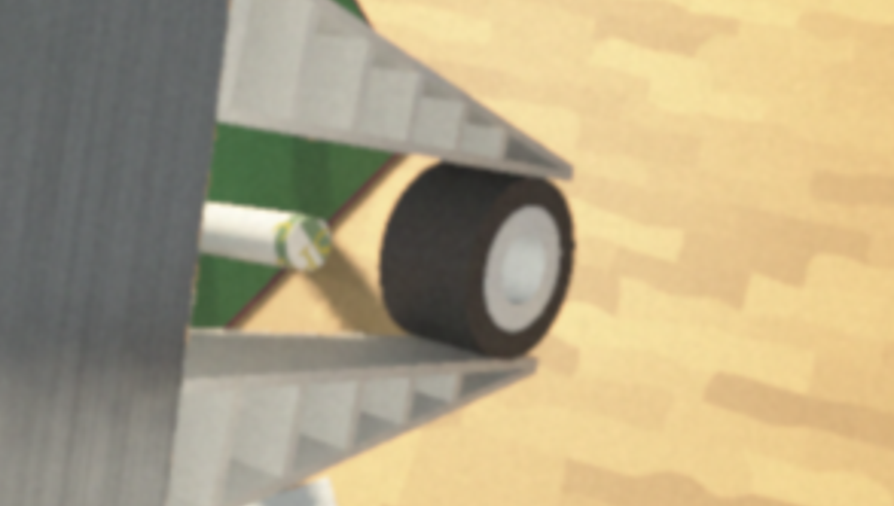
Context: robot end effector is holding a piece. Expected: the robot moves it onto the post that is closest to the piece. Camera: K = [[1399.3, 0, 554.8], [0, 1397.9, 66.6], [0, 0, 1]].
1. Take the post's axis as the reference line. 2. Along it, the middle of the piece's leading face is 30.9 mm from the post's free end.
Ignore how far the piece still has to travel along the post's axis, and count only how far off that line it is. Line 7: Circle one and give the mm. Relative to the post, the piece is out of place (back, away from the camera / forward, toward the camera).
Back, away from the camera, 2 mm
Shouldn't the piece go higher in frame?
No
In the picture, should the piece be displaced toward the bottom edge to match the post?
Yes
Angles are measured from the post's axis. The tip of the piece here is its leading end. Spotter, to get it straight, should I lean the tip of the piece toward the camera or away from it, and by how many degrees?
Away from the camera, 10°
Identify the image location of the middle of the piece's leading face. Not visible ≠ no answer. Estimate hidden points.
[434, 247]
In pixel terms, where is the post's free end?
[309, 243]
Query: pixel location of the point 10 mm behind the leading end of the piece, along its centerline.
[482, 258]
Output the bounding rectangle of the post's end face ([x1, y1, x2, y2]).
[287, 217, 330, 270]
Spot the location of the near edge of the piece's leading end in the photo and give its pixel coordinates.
[377, 239]
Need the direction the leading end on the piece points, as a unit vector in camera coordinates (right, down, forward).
[-0.82, -0.11, 0.56]
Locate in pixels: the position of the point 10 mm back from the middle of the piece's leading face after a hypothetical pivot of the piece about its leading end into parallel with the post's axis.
[476, 253]
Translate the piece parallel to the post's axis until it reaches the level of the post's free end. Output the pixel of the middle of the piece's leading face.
[320, 230]
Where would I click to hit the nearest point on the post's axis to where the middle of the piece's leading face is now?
[423, 261]
